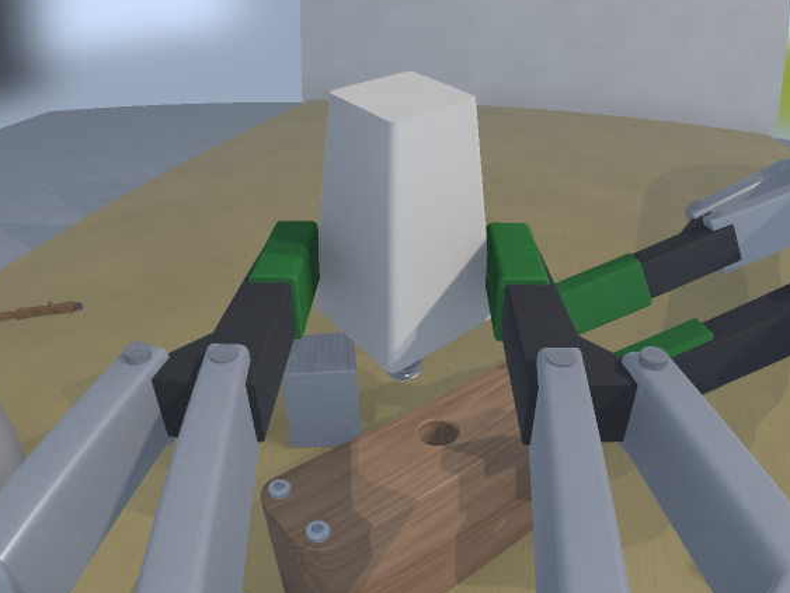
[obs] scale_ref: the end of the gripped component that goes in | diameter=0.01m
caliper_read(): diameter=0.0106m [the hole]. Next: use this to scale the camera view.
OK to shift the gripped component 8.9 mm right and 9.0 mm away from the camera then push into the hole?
Not yet. That move goes the wrong way. Swing the gripped component's tail end 12° away from the camera, pivoting on its tip. Move the gripped component 8.9 mm right and 9.0 mm towards the camera. Then slide it straight in.
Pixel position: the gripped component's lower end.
[403, 367]
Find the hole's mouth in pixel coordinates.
[437, 431]
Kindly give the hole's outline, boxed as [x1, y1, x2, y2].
[417, 419, 457, 444]
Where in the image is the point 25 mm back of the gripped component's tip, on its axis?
[402, 293]
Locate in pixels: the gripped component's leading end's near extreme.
[403, 381]
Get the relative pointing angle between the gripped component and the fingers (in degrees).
81
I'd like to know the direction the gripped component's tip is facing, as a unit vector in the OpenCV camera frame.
[-0.05, 0.79, 0.61]
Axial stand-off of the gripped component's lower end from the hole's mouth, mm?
14.3 mm
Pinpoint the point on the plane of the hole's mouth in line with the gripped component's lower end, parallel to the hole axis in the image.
[404, 410]
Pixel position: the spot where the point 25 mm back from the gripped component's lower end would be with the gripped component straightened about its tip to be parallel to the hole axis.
[402, 282]
